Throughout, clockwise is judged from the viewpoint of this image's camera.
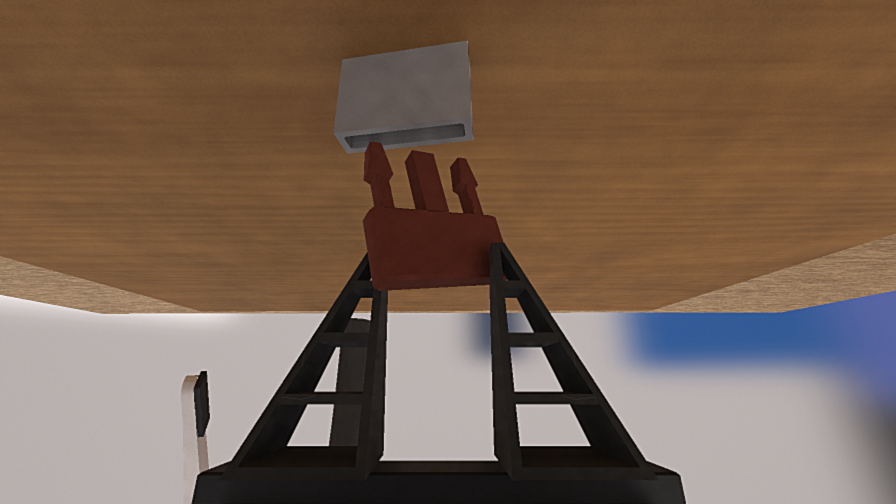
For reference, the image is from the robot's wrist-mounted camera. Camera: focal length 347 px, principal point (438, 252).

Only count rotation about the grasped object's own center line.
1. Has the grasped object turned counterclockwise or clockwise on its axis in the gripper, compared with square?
clockwise
